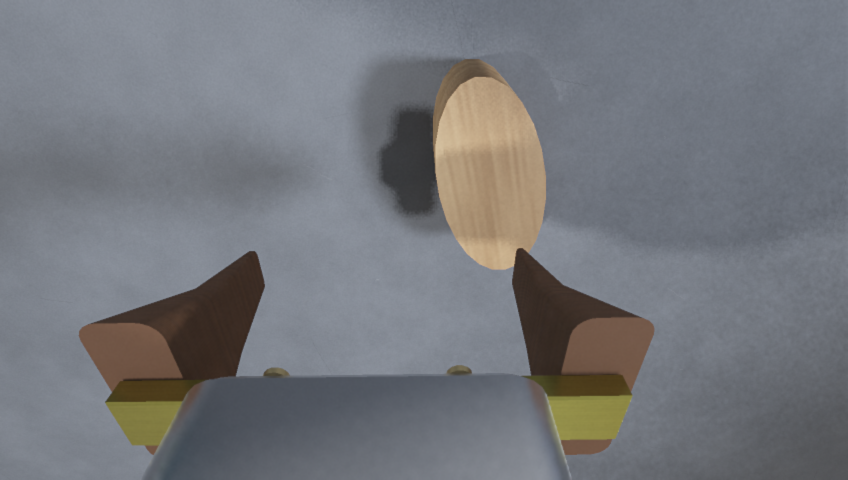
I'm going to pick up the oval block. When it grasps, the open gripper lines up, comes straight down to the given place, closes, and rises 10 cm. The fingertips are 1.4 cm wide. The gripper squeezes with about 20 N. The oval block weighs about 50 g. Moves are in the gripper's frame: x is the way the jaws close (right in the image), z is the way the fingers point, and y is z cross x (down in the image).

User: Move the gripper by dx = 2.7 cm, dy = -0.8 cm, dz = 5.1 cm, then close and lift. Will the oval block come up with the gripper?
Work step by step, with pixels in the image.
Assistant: Open fingertips: (366, 173) and (560, 172)
Their height above the table: 2.3 cm
Way in: clear.
The fingers overlap it by 0.9 cm from their tips.
Width at the pads: 4.1 cm
Once gripped, the pads press on it head-on.
Weight: about 50 g
Center of mass: (486, 168), 0.1 cm horizontally from the middle of where it's gripped
The pads can hold that.
Answer: Yes

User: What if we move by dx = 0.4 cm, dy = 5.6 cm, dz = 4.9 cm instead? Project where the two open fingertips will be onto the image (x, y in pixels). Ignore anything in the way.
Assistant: (326, 302) and (490, 300)

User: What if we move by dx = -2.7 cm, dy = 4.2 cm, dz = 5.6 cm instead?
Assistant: (259, 270) and (423, 268)

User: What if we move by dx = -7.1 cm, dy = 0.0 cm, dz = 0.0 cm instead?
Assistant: (24, 271) and (279, 268)

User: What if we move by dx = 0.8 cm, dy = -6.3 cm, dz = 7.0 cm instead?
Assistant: (306, 12) and (519, 10)

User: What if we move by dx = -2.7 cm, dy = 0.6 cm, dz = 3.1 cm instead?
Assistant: (217, 232) and (424, 230)

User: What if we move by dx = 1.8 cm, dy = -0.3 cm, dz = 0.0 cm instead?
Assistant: (318, 258) and (574, 256)

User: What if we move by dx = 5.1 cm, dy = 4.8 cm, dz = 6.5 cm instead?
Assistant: (426, 268) and (582, 266)
